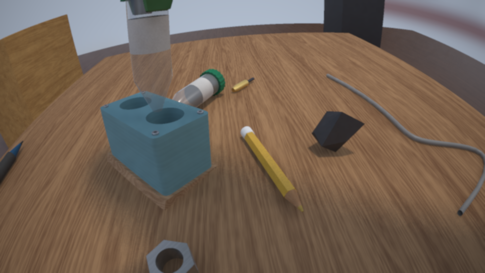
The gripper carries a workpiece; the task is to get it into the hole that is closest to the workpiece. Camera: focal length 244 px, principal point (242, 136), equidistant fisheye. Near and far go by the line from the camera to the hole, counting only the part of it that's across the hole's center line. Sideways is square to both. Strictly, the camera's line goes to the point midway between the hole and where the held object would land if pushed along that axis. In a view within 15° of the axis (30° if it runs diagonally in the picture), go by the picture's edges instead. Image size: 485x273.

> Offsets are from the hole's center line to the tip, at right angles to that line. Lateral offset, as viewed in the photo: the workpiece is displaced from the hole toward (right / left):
Left
